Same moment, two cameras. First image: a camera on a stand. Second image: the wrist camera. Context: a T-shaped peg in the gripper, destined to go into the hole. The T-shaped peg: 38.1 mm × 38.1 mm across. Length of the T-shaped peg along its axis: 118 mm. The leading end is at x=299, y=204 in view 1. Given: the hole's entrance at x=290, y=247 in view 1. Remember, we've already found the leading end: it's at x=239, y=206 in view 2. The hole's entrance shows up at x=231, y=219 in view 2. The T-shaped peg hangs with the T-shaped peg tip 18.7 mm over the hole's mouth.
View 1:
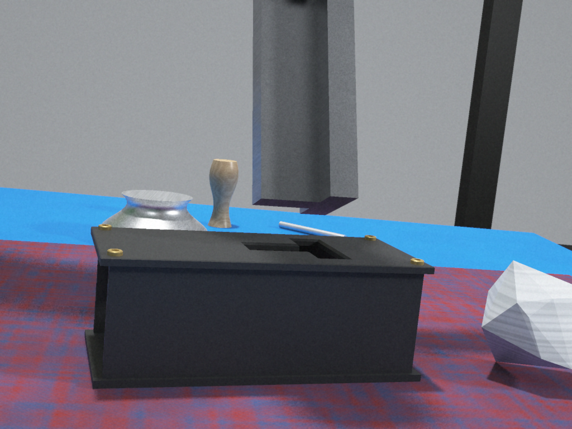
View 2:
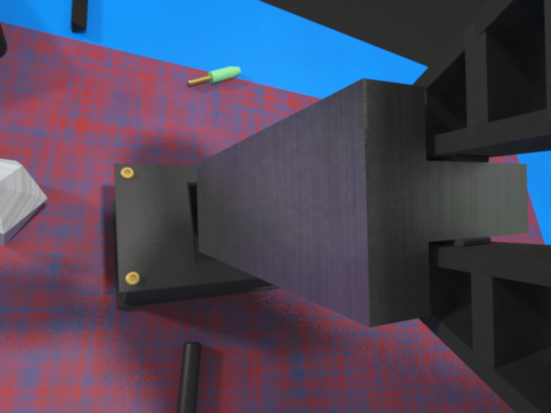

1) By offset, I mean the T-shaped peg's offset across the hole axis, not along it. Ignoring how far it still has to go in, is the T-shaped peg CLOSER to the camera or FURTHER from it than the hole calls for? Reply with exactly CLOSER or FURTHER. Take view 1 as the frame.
FURTHER
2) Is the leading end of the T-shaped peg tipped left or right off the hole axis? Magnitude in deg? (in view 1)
Right, 6°
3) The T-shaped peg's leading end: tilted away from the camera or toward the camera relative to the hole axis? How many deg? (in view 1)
Toward, 20°
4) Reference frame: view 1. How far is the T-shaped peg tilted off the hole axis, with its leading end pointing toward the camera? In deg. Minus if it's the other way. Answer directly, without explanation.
20
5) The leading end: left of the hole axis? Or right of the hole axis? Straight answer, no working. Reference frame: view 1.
Right
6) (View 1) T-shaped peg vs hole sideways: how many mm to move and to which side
1.9 mm, left
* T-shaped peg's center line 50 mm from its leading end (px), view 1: x=298, y=93
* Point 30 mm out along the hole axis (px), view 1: x=297, y=178
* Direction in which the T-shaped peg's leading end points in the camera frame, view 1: [0.00, 0.98, -0.19]
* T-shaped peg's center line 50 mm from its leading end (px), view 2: x=286, y=205
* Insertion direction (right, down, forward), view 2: [-0.38, 0.36, 0.85]
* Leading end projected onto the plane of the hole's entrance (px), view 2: x=228, y=220
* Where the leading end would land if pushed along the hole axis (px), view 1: x=295, y=247
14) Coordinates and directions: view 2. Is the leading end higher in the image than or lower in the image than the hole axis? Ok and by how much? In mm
Lower, 0.5 mm
